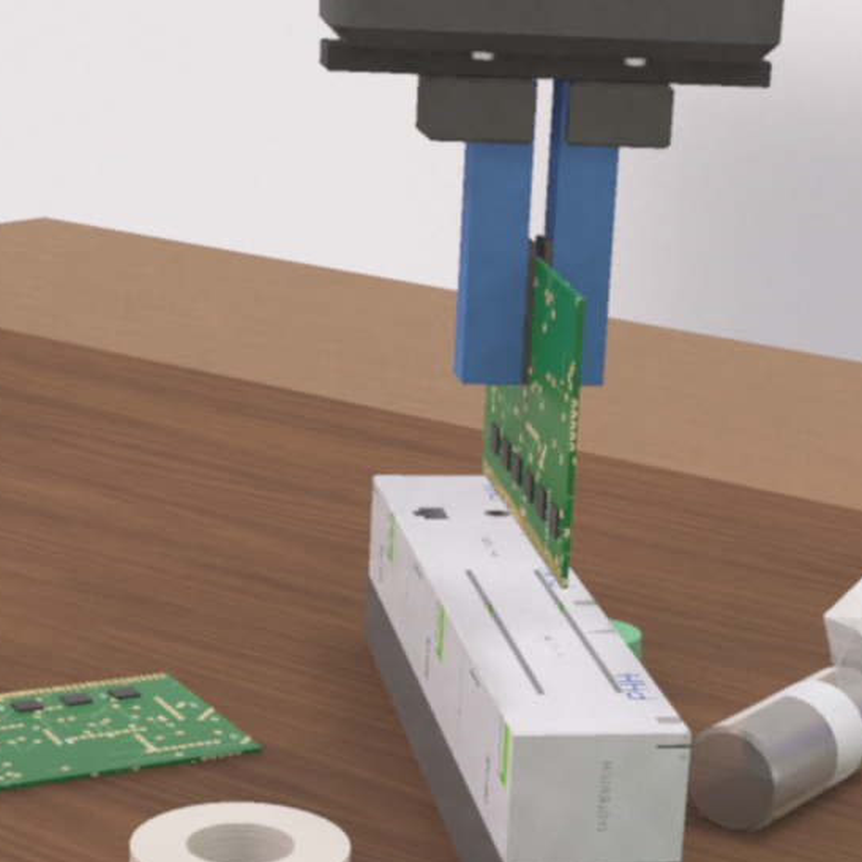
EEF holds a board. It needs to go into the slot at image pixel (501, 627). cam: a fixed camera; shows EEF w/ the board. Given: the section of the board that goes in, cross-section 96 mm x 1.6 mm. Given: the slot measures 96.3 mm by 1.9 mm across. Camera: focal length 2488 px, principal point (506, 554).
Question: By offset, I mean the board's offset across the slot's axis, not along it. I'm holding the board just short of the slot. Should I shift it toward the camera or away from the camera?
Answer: I should shift it away from the camera.
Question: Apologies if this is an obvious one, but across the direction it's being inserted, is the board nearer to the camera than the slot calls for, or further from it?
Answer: nearer
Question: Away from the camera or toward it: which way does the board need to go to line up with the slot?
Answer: away
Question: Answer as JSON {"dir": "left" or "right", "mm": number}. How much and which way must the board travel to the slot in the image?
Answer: {"dir": "left", "mm": 3.2}
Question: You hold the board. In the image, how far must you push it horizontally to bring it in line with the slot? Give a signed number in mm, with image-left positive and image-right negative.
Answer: +3.2 mm
